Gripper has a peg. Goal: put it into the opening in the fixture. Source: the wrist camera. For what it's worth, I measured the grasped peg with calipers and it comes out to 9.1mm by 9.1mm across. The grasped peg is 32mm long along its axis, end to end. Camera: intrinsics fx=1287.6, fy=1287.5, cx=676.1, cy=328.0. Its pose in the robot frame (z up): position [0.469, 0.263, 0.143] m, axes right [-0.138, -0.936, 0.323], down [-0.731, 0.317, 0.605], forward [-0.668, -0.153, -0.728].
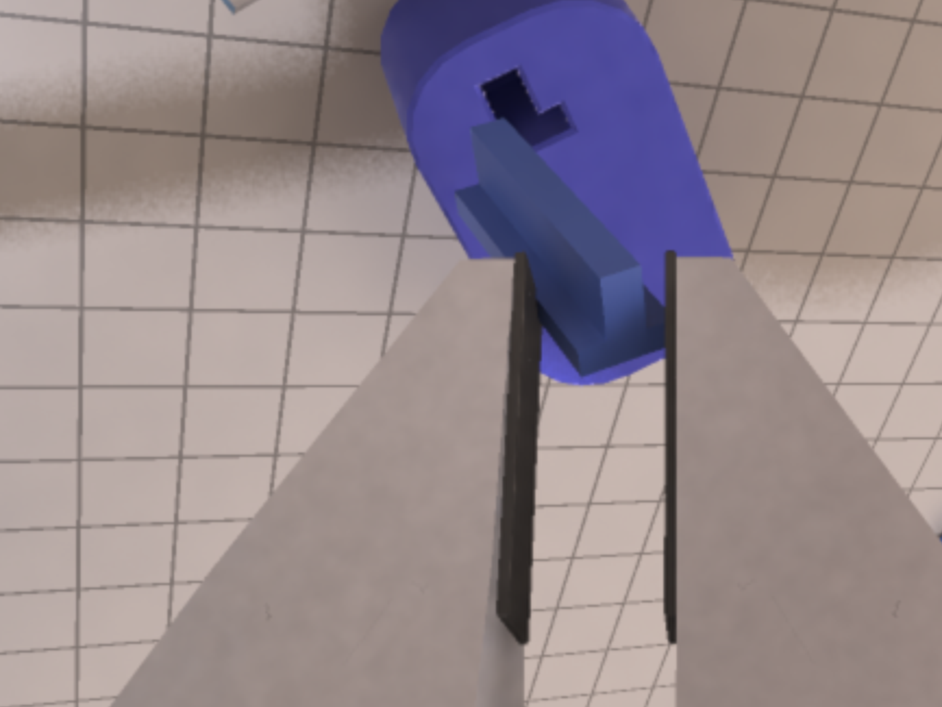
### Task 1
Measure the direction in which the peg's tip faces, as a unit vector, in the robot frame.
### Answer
[-0.07, 0.15, -0.99]
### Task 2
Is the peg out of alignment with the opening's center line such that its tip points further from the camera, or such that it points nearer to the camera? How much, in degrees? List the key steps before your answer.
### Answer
If it were straight, the peg would be seen about 33° from end-on
It's seen about 31° from end-on
Its back end leans 33 - 31 = 2° nearer to the camera, so its tip points further from the camera
=> 2° further
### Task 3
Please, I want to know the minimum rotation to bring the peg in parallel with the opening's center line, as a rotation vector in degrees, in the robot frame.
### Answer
[-9, -4, 0]
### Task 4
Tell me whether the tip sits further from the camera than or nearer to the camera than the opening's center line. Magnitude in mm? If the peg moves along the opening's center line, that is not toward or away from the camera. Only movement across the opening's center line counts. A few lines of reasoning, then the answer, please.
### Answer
Tip at [493, 163], opening at [516, 115]
Gap along the axis ≈ 11.6 mm
Pushed straight in, it lands at [469, 108]
Its miss has a component of 24.5 px nearer to the camera
Scale that way ≈ 7.96 px/mm
Offset = 24.5 / 7.96 = 3.1 mm
=> 3.1 mm nearer
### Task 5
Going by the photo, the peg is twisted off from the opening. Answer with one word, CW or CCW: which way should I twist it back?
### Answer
CCW
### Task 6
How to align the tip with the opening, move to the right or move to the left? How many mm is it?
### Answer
4.3 mm right
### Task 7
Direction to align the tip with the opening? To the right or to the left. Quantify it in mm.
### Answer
4.3 mm right
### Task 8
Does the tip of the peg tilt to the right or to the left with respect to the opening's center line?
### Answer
Left
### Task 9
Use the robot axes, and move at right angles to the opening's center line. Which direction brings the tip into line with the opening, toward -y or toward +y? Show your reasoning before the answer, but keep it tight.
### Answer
Move to the right ≈ 4.3 mm, along [0.14, -0.99, 0.00]
Move further from the camera ≈ 3.1 mm, along [-0.99, -0.14, 0.00]
y: 4.3 × -0.99 + 3.1 × -0.14 = -4.7 mm
=> -y
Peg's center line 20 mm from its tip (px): [569, 251]
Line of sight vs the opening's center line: 32°
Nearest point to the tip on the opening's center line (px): [542, 168]
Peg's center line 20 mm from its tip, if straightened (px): [541, 275]
